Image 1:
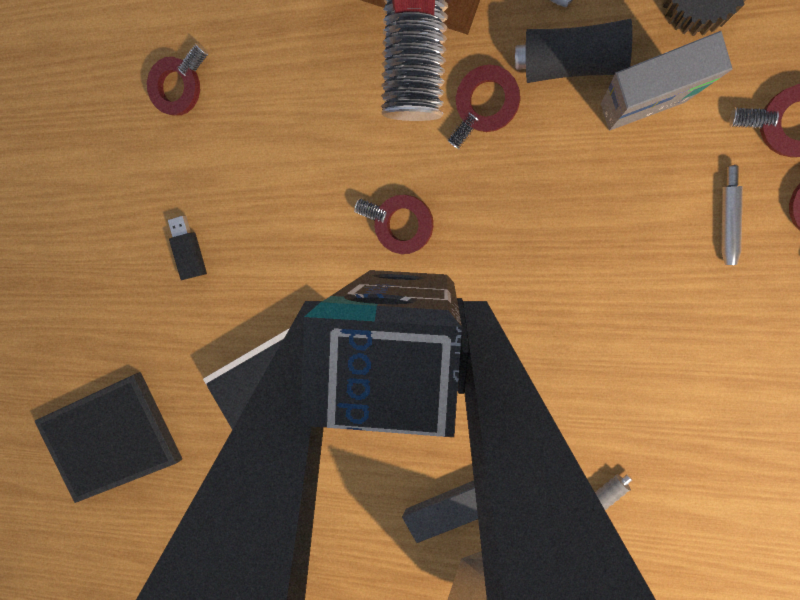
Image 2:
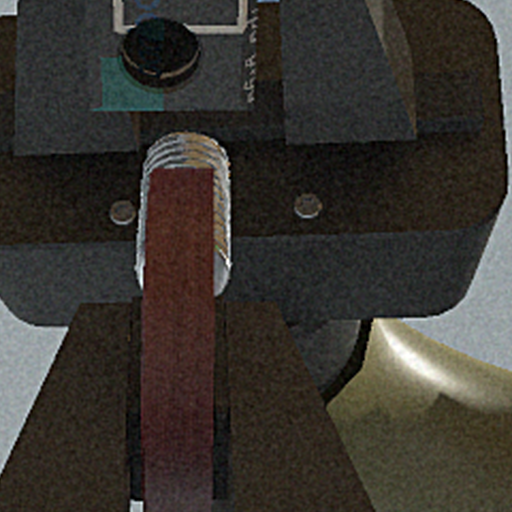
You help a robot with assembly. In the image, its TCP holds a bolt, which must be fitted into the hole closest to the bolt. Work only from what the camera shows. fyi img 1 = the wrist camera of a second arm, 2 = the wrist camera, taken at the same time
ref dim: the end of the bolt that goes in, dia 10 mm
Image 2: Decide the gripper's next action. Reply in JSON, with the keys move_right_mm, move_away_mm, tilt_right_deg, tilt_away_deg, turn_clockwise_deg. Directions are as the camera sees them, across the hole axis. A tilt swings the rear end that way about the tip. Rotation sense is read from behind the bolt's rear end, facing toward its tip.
{"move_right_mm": -3.3, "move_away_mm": 2.2, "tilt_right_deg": 1, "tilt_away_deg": -1, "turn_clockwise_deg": 0}
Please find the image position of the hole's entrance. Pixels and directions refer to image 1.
(380, 298)
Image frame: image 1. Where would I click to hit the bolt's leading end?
(411, 116)
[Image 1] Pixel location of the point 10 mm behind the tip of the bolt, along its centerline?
(414, 49)
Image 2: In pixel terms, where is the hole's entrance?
(160, 56)
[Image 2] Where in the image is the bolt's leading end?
(186, 165)
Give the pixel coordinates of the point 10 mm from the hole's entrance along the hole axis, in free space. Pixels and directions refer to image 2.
(159, 95)
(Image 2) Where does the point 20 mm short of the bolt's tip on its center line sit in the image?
(183, 277)
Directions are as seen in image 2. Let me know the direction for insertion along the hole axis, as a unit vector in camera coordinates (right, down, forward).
[0.01, -0.63, 0.77]
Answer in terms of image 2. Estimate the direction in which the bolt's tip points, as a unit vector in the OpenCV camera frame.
[0.03, -0.64, 0.77]
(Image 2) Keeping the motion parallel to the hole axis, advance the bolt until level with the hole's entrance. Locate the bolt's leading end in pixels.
(185, 41)
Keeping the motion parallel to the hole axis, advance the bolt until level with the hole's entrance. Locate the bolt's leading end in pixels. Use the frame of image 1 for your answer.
(402, 298)
